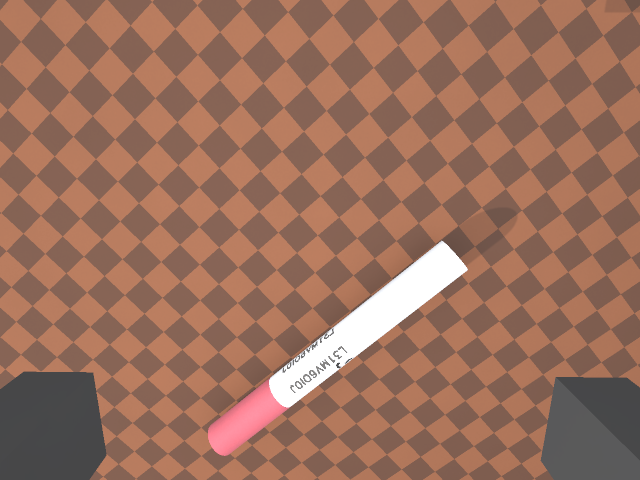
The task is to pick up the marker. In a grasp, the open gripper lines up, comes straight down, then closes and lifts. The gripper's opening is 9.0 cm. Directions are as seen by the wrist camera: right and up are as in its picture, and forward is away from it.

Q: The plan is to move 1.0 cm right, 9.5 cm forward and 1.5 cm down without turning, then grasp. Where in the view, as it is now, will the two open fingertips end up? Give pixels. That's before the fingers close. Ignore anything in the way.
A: (245, 350) and (442, 351)

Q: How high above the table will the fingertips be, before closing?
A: 0.6 cm

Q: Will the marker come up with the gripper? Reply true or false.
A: true

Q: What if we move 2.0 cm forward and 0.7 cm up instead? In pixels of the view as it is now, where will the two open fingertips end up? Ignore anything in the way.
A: (148, 347) and (497, 351)

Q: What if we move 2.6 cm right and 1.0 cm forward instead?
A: (238, 392) and (630, 396)

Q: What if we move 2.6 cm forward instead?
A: (157, 368) and (487, 371)
